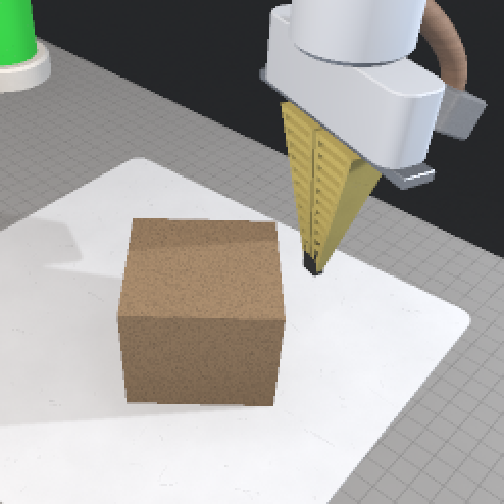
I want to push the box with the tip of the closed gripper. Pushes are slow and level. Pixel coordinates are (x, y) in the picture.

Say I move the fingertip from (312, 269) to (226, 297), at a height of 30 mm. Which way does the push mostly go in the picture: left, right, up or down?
left

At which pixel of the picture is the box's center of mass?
(202, 310)

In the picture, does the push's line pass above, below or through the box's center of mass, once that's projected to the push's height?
Above it

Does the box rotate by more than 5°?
Yes.
